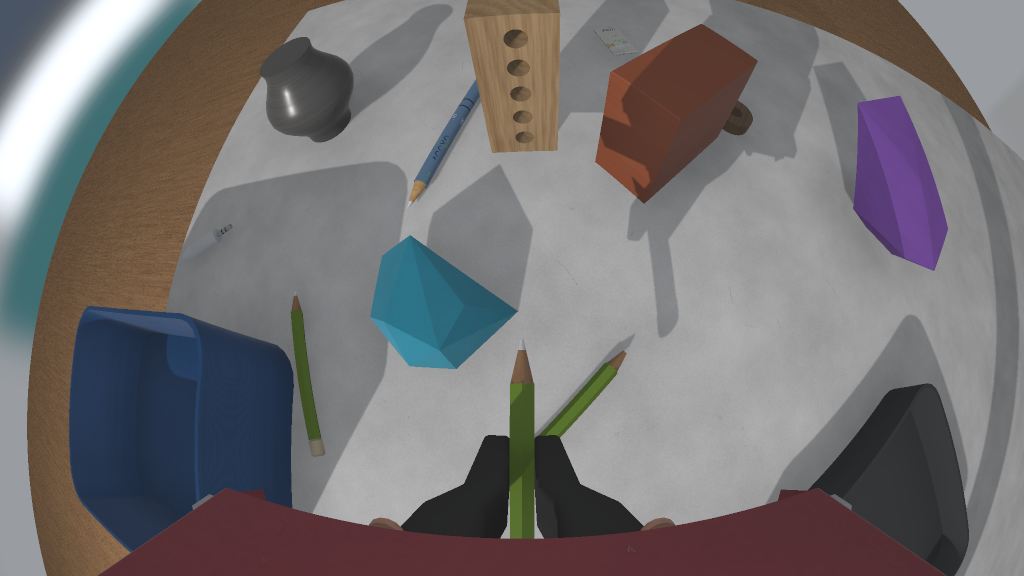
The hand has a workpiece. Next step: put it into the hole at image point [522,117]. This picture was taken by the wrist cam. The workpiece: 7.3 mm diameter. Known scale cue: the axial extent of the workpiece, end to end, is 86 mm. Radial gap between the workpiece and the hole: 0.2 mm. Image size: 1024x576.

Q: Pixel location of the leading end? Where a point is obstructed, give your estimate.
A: (522, 339)

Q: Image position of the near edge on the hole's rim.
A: (522, 110)

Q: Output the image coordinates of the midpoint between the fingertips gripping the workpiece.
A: (522, 456)

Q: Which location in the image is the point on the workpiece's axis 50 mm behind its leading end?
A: (522, 521)

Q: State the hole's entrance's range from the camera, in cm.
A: 15.0 cm

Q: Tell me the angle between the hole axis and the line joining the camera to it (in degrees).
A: 46°

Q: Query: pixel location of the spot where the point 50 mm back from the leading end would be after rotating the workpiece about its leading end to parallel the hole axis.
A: (522, 521)

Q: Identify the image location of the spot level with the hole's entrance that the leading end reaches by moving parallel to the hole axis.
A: (522, 100)

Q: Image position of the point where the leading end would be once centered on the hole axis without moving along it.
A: (523, 344)

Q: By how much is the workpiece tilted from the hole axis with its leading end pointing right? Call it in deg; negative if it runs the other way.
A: 0

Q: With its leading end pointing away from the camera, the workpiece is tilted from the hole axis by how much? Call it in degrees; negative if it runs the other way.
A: 0

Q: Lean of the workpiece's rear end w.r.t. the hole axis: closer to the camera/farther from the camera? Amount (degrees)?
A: 0°

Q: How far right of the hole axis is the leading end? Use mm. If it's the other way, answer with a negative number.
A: -0.3

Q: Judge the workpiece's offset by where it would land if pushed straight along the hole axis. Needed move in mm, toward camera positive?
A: -9.2 mm

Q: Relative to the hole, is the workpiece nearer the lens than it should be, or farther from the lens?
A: Nearer

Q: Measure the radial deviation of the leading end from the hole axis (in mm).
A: 9.2 mm
